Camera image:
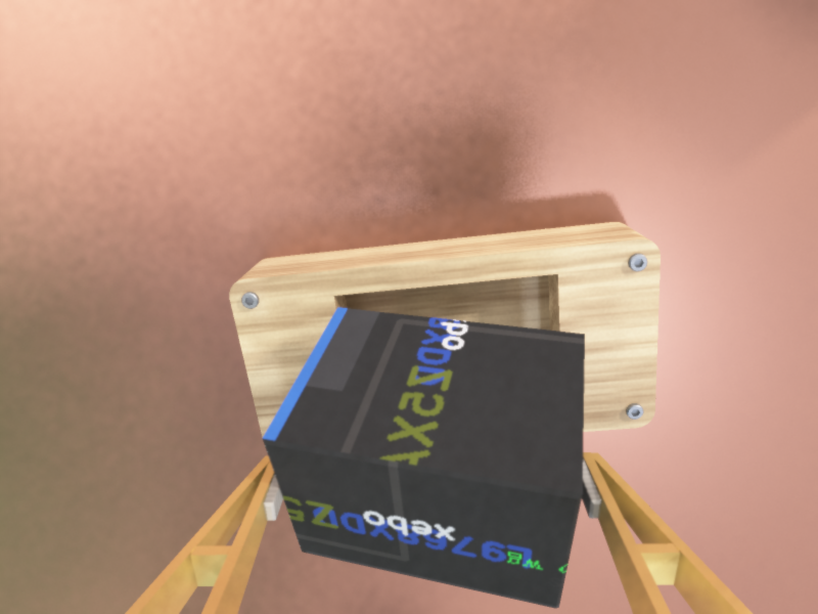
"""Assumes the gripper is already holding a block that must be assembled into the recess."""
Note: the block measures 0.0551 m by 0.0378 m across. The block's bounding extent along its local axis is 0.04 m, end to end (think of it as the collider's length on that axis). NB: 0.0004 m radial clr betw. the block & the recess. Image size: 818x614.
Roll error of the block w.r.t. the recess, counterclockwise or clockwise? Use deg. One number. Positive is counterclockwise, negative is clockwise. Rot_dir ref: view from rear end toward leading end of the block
-6

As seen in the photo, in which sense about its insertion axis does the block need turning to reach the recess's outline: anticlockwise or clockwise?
anticlockwise

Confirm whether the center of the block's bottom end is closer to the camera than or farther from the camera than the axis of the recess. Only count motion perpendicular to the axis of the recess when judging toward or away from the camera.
Farther

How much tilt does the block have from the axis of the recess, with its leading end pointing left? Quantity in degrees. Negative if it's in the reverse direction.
-13

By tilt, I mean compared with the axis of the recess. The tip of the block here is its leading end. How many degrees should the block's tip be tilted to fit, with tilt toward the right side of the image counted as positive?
-13°

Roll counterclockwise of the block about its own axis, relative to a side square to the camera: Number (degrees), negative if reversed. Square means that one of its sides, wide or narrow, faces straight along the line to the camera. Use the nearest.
11

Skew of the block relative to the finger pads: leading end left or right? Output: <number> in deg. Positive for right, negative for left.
14

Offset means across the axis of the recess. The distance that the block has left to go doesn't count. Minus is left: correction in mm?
-0.9 mm

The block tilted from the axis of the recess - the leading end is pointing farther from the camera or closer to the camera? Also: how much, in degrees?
Closer, 17°
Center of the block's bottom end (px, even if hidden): (456, 379)
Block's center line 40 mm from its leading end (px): (417, 528)
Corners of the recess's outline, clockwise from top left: (333, 295), (558, 274), (562, 412), (356, 427)
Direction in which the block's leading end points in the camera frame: [0.25, -0.60, 0.76]
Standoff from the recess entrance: 11.4 mm
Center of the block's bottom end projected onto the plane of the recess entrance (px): (455, 359)
